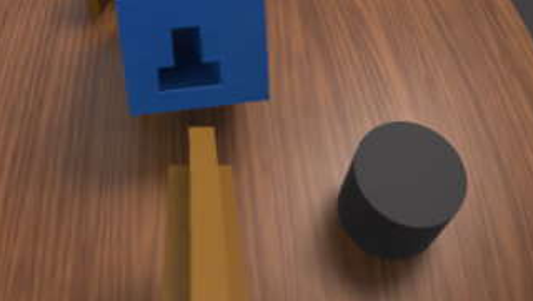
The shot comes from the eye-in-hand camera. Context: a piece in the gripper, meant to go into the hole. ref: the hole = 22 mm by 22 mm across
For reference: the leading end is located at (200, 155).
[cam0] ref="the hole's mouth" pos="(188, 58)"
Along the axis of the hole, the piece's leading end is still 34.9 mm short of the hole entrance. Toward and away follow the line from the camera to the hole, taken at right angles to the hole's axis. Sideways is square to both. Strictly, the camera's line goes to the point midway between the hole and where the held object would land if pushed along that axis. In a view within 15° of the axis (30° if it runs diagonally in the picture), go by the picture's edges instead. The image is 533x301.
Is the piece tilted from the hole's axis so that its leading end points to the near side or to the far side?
Near side
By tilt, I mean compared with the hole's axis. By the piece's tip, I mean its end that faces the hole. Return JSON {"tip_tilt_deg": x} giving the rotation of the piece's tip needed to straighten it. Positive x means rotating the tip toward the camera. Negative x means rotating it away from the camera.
{"tip_tilt_deg": -4}
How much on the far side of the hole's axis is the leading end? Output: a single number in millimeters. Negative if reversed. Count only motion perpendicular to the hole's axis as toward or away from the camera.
19.4
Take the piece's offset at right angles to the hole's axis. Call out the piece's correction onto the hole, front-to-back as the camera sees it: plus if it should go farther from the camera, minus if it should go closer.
-19.4 mm
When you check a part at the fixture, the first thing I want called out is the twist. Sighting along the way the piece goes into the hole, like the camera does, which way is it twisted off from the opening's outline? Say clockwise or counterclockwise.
clockwise
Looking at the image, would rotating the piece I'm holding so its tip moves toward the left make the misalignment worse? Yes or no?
No
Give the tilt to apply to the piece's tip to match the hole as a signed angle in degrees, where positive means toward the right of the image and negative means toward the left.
-7°
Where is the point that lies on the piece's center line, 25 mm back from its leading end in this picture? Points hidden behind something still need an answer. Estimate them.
(203, 204)
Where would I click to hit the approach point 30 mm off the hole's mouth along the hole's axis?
(199, 85)
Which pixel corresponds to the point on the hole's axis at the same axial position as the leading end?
(201, 91)
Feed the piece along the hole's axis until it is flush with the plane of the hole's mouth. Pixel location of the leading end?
(188, 113)
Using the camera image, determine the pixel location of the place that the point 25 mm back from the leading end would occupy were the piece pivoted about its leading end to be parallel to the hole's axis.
(212, 196)
